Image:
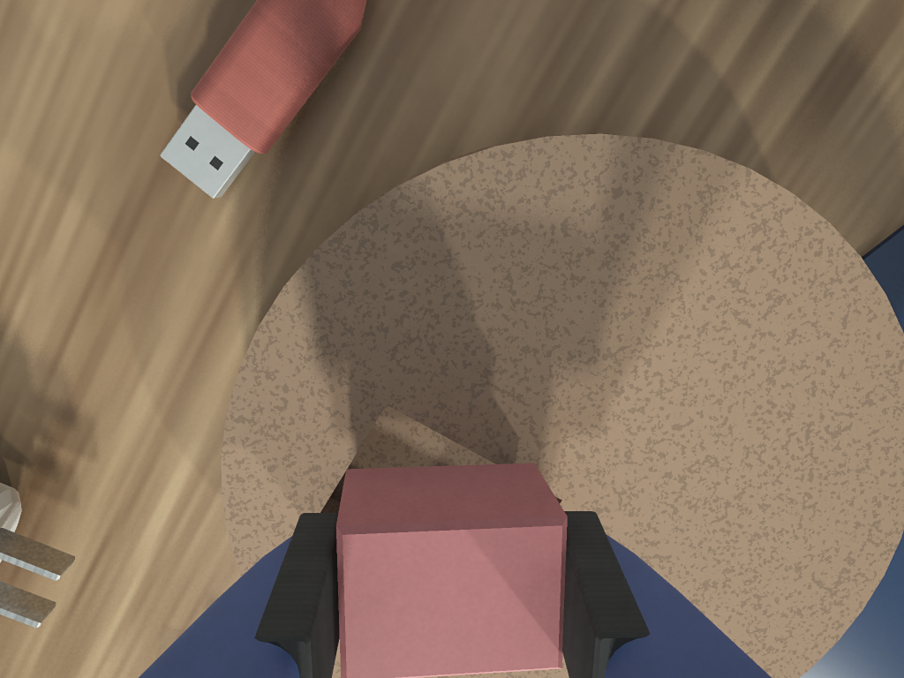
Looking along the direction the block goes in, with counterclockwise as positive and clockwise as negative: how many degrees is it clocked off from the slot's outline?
30.5°
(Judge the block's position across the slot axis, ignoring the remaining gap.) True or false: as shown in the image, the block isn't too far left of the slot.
True
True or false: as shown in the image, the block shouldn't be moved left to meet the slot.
False
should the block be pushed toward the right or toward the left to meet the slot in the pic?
toward the left
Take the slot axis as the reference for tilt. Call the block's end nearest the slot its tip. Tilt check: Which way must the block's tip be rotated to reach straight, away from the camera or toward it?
The tip must be rotated 6.2° toward the camera.
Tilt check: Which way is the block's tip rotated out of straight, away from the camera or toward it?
The tip is rotated 6.2° away from the camera.
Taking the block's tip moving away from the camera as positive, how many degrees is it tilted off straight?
6.2°
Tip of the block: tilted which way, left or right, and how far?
4.1° to the left
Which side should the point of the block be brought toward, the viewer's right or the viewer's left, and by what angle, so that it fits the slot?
The viewer's right, 4.1°
